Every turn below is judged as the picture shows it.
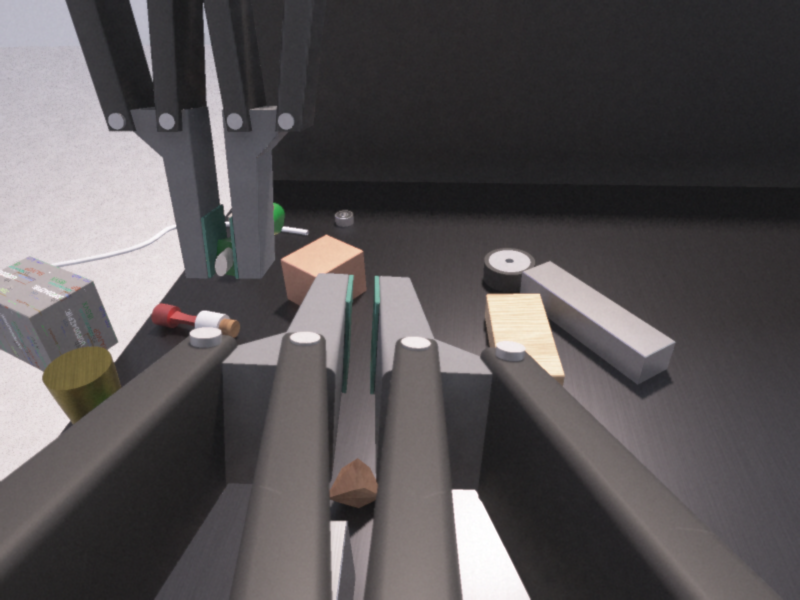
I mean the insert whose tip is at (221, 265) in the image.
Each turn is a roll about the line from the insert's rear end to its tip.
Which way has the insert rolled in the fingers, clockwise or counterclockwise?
Clockwise

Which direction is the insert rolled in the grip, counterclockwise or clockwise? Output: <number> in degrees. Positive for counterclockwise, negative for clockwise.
-11
